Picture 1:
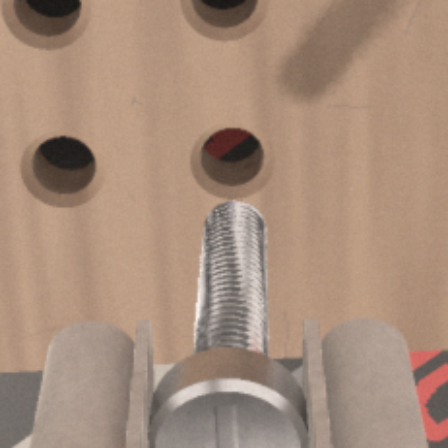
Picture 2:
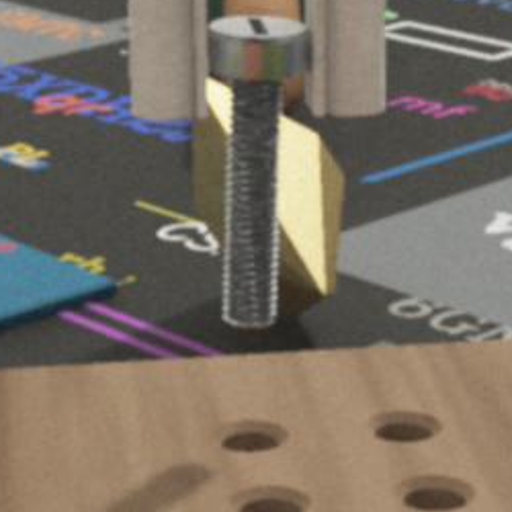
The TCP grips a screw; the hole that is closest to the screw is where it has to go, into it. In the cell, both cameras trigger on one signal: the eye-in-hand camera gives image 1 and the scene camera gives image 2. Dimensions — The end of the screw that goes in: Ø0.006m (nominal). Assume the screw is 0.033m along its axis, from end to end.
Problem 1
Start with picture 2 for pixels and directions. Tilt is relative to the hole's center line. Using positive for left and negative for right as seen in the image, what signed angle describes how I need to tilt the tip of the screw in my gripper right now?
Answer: -2°

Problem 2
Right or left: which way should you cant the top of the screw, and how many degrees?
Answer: Left, 2 degrees
